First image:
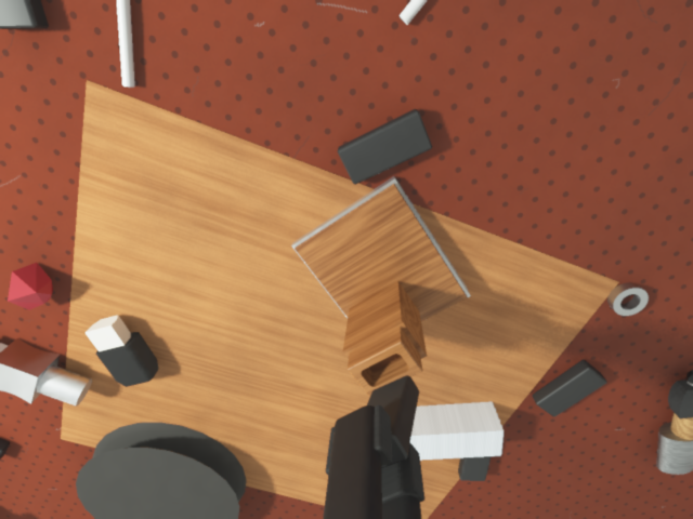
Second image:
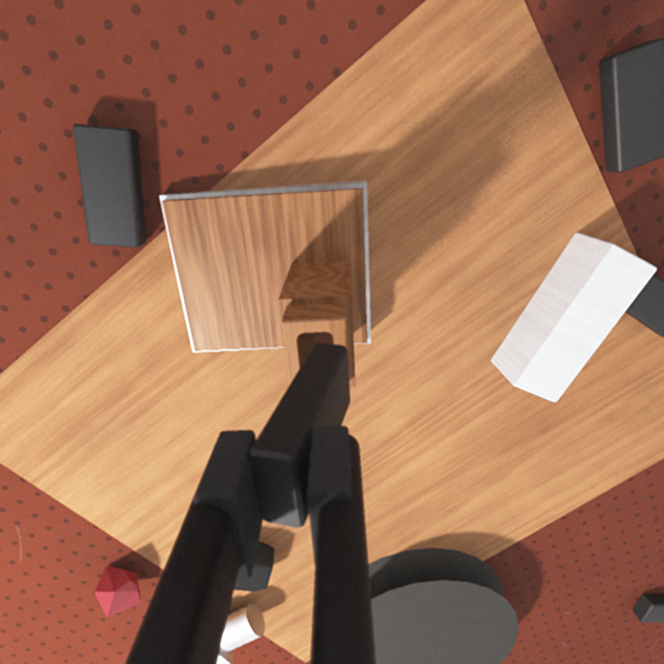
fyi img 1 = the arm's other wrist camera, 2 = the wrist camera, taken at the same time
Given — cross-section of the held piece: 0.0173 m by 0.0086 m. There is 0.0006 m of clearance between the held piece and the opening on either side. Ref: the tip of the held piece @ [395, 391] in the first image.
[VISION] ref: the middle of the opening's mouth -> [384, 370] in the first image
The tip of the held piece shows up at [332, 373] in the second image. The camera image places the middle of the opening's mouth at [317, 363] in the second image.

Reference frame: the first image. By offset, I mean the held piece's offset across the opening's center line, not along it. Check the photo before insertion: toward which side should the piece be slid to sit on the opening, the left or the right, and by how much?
The left, 3.9 mm
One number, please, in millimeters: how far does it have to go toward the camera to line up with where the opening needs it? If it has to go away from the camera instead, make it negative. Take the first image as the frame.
+2.7 mm
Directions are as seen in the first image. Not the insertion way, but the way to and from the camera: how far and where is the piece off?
2.7 mm too far from the camera
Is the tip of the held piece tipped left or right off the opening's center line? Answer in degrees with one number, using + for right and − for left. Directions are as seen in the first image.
10
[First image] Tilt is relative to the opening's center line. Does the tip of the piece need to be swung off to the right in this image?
No.
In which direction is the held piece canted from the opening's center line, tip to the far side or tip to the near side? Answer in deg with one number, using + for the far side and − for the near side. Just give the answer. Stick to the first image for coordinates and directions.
11
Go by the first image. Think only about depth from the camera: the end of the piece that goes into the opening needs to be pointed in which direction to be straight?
Toward the camera
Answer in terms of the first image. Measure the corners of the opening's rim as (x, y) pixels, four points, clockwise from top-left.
[358, 372], [398, 351], [411, 369], [372, 388]
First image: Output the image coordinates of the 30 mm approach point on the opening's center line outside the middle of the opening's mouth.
[385, 429]
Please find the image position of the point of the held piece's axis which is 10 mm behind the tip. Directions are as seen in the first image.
[391, 406]
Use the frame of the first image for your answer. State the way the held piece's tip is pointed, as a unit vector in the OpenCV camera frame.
[0.27, -0.20, 0.94]
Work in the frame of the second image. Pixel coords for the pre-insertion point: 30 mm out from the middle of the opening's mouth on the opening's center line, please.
[310, 435]
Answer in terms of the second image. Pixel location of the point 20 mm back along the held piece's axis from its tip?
[307, 427]
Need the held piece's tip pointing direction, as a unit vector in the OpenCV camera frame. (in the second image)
[0.26, -0.46, 0.85]
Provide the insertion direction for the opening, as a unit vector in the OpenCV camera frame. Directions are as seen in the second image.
[0.01, -0.41, 0.91]
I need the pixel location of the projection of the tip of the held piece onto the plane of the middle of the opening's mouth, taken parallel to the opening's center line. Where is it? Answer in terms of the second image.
[333, 356]
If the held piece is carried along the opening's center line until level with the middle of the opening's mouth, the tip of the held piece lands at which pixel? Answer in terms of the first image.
[394, 376]
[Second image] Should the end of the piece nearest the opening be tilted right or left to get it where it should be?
left
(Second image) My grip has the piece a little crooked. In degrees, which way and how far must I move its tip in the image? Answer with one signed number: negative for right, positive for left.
14°
